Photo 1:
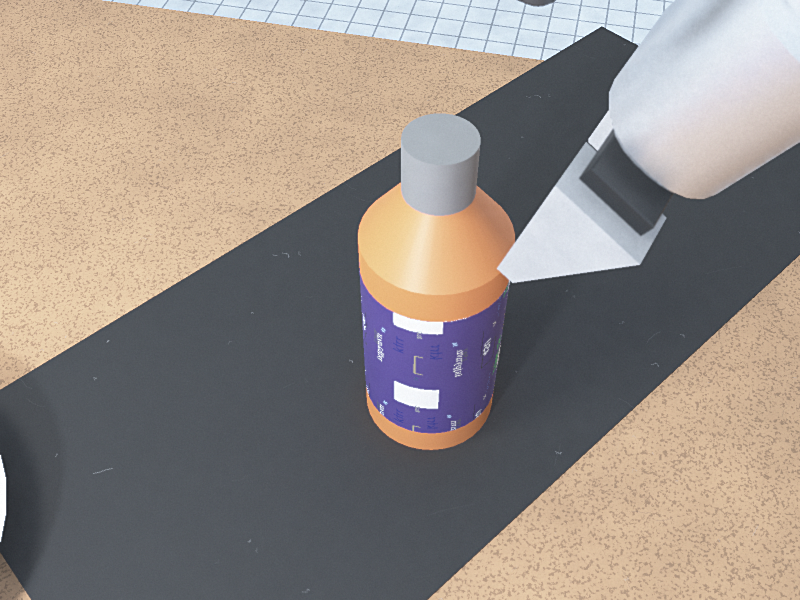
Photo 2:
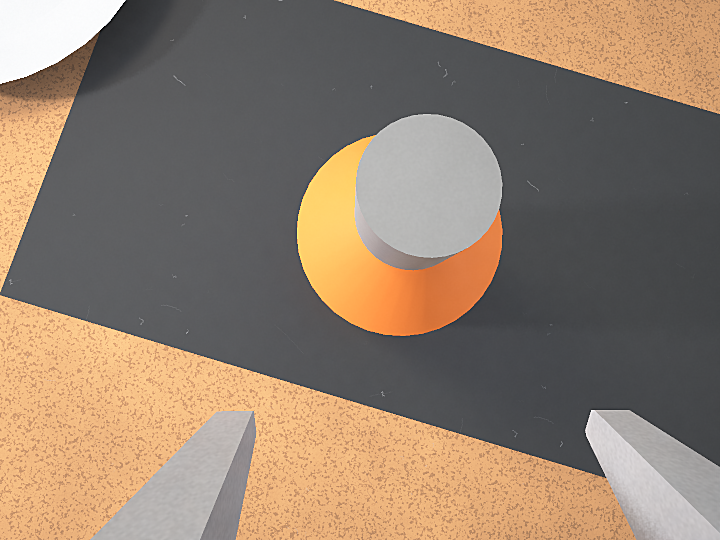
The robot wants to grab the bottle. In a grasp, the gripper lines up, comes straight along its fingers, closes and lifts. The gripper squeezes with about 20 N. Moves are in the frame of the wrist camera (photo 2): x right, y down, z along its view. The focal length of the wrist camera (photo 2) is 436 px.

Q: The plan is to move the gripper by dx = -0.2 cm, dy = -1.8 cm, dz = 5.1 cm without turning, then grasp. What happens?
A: It slips out as the fingers close.

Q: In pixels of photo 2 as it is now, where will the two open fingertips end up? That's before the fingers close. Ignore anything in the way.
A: (288, 307) and (497, 308)

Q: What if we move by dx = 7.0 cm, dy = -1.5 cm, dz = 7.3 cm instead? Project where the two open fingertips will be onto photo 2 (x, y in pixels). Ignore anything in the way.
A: (494, 311) and (672, 311)

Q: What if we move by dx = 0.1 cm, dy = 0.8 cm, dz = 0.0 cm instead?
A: (258, 462) and (591, 460)

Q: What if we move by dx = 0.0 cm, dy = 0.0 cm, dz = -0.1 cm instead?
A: (253, 424) and (591, 422)

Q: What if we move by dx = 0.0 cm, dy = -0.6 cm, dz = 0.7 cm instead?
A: (263, 383) and (570, 383)

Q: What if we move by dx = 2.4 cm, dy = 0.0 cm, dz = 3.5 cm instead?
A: (373, 377) and (609, 377)
